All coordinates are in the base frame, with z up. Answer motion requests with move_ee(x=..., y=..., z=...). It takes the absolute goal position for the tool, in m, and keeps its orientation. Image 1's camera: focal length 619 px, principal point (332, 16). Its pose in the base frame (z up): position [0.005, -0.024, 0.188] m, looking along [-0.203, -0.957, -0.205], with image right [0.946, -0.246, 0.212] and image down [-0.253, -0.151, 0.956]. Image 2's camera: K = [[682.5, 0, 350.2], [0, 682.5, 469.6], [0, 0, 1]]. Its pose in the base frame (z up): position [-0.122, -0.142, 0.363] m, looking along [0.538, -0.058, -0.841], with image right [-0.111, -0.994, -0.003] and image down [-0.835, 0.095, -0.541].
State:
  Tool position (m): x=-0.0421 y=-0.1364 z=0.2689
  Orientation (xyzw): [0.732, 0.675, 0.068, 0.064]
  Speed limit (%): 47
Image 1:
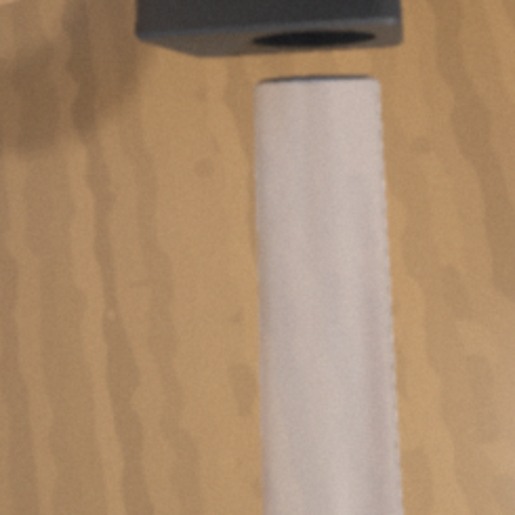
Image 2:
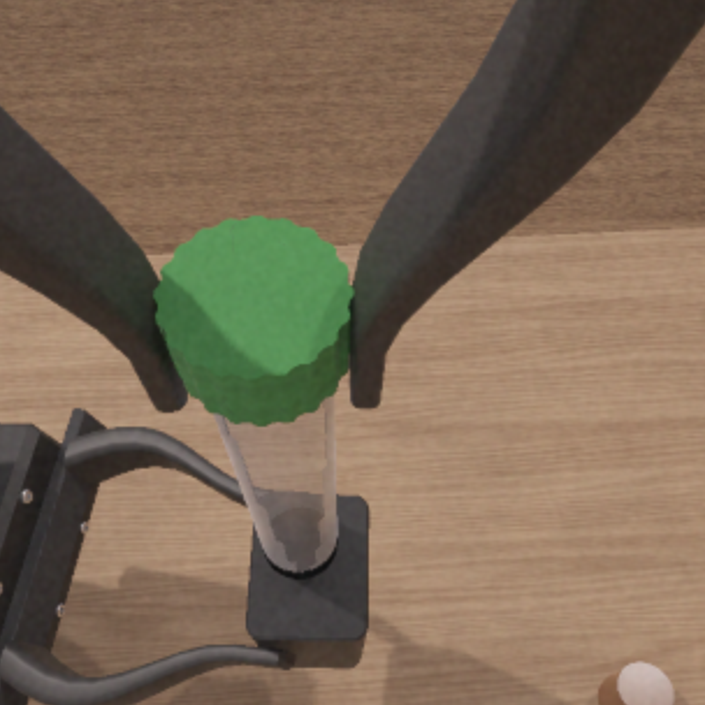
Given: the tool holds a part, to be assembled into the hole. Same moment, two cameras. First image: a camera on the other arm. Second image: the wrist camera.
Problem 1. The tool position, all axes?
x=-0.0421 y=-0.1364 z=0.2689
